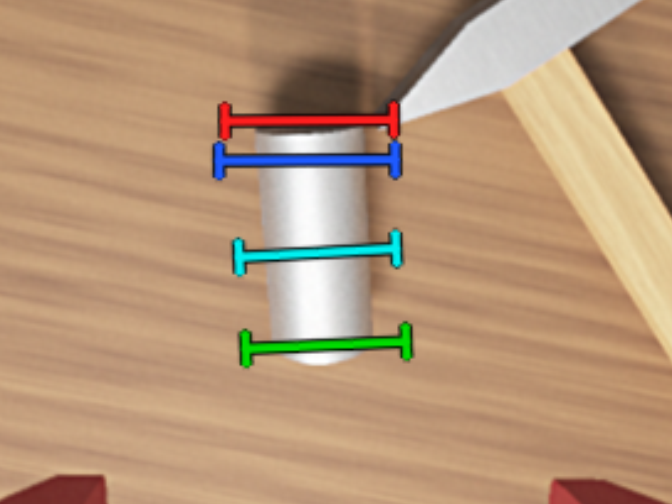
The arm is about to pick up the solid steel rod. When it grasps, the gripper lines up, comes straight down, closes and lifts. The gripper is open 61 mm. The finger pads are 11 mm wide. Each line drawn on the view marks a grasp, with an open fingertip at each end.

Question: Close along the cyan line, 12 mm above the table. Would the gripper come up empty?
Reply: No
